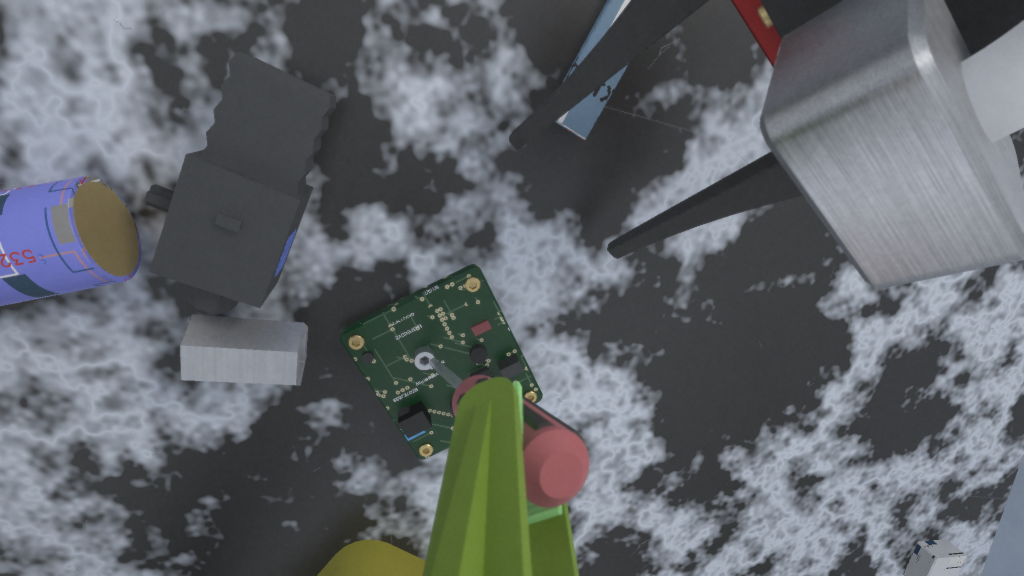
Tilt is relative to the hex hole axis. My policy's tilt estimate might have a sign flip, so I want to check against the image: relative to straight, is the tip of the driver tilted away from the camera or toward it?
The tip is tilted away from the camera.
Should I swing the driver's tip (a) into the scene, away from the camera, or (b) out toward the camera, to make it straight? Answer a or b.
b
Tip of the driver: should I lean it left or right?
Right.
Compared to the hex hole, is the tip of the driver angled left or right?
Left.
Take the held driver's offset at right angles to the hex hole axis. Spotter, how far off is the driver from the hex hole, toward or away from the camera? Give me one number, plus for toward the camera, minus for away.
+2.0 mm
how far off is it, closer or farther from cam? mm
closer, 2.0 mm
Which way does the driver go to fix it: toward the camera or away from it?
Away from the camera, 2.0 mm.
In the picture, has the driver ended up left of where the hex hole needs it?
No
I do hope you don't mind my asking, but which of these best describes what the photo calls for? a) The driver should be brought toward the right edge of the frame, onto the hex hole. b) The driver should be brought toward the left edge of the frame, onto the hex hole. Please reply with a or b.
b
